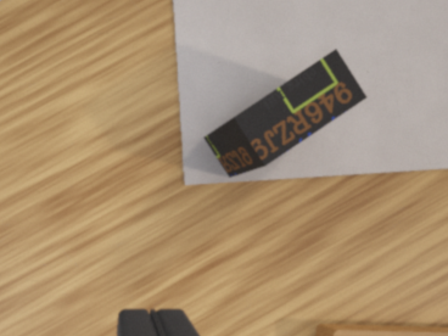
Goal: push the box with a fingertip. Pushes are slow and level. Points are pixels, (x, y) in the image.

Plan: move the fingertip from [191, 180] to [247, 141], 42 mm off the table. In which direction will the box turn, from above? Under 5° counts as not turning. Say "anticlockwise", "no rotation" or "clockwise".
no rotation
